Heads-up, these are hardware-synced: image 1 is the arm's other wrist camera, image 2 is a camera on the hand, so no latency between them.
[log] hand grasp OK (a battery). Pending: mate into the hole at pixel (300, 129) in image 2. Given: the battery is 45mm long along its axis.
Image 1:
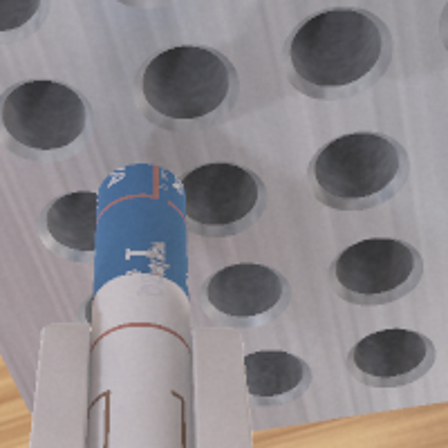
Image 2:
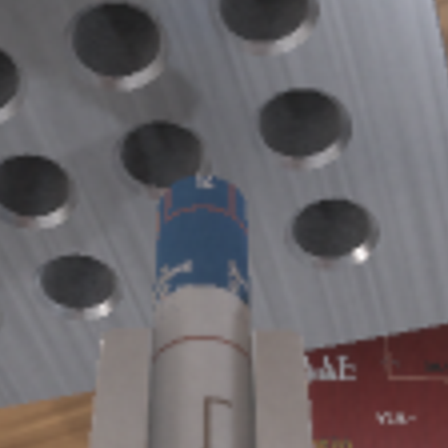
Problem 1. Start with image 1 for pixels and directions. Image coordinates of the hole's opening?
(43, 121)
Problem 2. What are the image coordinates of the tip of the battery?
(141, 196)
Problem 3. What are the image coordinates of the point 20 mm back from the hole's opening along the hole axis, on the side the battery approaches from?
(33, 224)
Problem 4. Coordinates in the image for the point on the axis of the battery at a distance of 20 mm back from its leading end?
(140, 315)
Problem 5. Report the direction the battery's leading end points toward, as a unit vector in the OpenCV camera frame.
[0.05, -0.72, 0.69]
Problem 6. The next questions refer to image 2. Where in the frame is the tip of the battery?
(202, 207)
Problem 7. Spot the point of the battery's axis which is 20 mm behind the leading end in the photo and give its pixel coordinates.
(201, 327)
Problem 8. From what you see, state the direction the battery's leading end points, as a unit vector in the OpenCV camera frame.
[0.05, -0.72, 0.69]
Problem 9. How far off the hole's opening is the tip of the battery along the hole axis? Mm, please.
15.1 mm
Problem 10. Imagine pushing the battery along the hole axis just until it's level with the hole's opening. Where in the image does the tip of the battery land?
(202, 131)
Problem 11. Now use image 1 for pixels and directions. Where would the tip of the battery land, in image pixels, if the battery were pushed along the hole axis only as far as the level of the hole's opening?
(141, 120)
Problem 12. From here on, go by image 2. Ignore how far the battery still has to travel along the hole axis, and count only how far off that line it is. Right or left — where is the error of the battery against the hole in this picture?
Left
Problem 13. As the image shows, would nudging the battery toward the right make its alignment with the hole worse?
No
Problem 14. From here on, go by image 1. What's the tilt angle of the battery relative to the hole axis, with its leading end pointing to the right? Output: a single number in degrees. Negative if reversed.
0
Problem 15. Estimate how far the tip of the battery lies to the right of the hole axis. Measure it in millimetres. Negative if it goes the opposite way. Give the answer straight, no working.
12.6
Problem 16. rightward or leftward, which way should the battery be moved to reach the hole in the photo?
leftward
